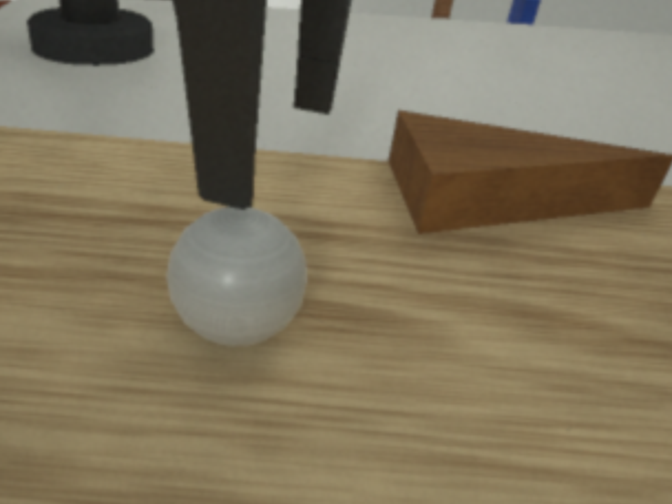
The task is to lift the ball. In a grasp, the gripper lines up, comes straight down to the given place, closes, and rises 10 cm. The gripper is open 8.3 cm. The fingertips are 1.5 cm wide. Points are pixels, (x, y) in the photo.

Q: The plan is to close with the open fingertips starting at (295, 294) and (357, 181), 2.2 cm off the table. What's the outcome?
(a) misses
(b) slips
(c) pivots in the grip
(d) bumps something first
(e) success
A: d
